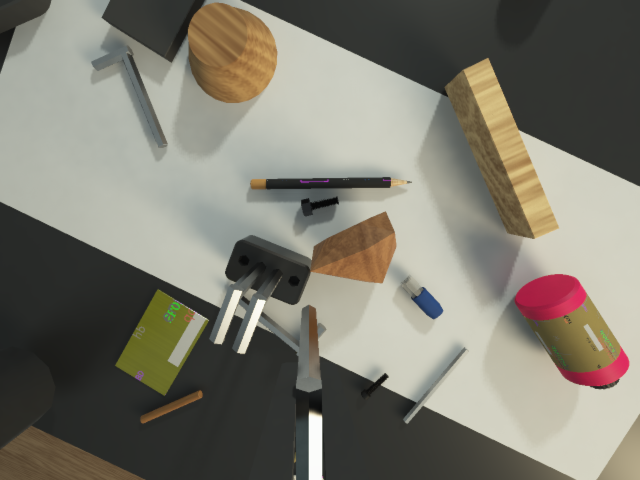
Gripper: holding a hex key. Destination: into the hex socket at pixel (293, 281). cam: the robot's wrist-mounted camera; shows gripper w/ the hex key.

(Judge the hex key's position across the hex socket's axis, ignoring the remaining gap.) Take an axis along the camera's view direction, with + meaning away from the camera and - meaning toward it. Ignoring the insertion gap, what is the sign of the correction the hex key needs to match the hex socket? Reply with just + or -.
+
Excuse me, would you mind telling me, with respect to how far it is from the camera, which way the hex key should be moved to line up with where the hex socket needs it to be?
Farther from the camera
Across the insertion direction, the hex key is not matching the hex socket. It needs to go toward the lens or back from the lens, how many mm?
Back from the lens, 6 mm.
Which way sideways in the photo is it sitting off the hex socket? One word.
right
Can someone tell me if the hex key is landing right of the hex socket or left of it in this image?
It's landing right of it.
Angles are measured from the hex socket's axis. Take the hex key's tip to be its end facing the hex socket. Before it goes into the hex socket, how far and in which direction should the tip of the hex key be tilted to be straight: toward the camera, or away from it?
2.6° toward the camera
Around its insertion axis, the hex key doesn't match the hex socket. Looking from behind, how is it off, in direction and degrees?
Counter-clockwise by 21.7°
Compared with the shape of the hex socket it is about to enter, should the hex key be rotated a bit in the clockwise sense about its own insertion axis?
Yes
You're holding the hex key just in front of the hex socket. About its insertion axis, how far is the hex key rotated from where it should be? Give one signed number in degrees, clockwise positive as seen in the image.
-21.7°
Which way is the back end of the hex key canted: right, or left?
It's canted right.
